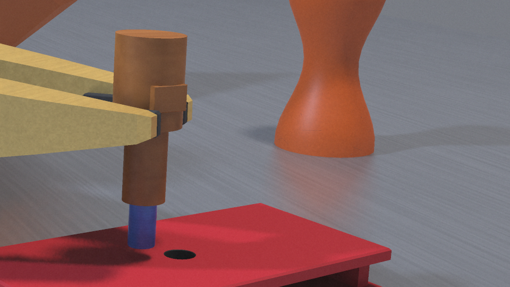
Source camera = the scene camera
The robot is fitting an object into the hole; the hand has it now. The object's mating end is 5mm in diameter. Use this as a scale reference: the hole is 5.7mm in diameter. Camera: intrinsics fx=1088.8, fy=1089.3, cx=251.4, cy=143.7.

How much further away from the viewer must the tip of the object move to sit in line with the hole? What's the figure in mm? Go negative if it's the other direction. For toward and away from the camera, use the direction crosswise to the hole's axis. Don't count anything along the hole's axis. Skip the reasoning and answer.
2.7

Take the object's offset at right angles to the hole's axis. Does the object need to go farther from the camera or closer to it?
Farther from the camera, by 2.7 mm.
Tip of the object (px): [141, 245]
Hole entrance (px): [179, 254]
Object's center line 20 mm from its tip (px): [146, 136]
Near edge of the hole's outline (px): [179, 259]
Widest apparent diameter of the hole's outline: 31 px
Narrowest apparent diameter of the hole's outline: 10 px
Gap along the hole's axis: 2.3 mm
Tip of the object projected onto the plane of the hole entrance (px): [140, 257]
